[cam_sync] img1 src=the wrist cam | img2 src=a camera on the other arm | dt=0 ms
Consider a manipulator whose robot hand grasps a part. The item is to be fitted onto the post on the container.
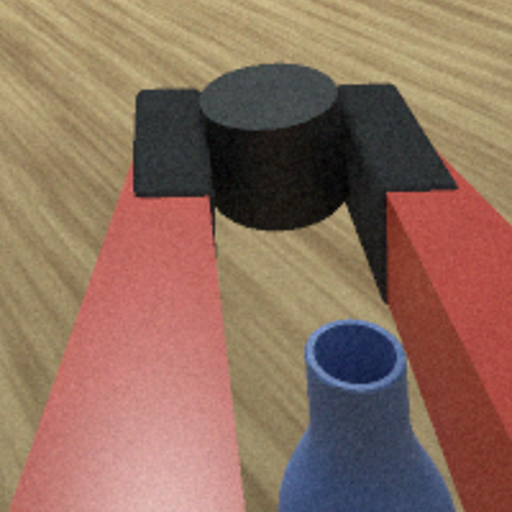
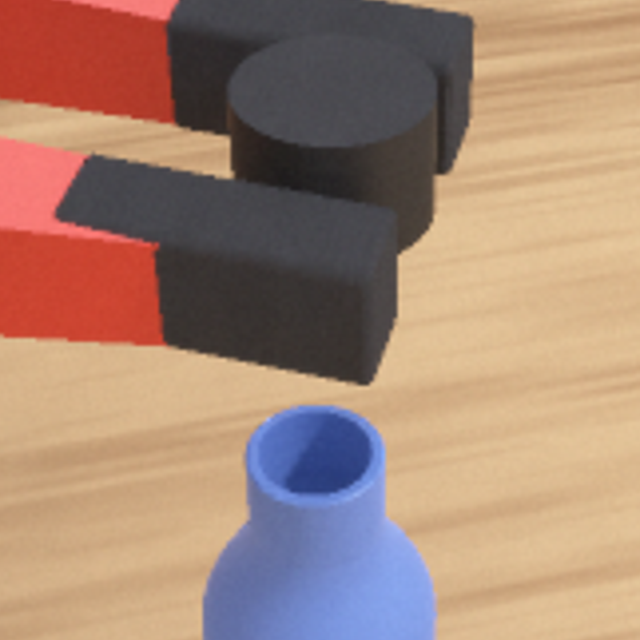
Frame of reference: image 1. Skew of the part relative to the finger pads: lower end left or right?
Right
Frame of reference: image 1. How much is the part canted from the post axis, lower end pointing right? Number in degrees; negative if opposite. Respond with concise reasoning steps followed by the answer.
Lower end at (280, 189)
10 mm back along its center line: (270, 116)
If it were straight, that would be at (274, 115)
The difference has a component of 4.3 px left
At about 7.61 px/mm, that's 4.3 / 7.61 = 0.6 mm
Its top leans asin(0.6 / 10) = 3° that way, so its lower end points right
=> 3
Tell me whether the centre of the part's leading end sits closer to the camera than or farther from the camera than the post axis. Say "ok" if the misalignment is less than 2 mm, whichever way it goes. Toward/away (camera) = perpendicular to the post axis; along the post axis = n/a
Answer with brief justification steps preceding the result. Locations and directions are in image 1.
Image 1: lower end at (280, 189), post at (354, 352)
Image 2: lower end at (334, 209), post at (315, 452)
Let g be the gap along the axis, d the offset away from image 1's camera, and s the offset to the right in image 1
s ≈ -8.2 mm
In image 1 it looks 17.4 mm out along the axis: 0.8 g + 0.6 d + 0.02 s = 17.4
In image 2 it looks 2.3 mm across the axis (right is positive): 0.9 d - 0.43 s = 2.3
Solving: g = 23.0 mm, d = -1.4 mm
=> ok
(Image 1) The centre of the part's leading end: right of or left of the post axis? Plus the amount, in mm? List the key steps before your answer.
Lower end at (280, 189), post at (354, 352)
Gap along the axis ≈ 23.1 mm
Pushed straight on, it lands at (292, 358)
Its miss has a component of 62.4 px left
Scale that way ≈ 7.59 px/mm
Offset = 62.4 / 7.59 = 8.2 mm
=> Left, 8.2 mm
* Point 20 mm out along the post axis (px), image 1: (344, 206)
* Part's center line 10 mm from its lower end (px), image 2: (333, 117)
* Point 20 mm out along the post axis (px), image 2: (311, 294)
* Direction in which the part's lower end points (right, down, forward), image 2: [-0.02, 0.82, 0.57]
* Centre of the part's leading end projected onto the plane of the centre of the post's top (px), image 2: (337, 391)
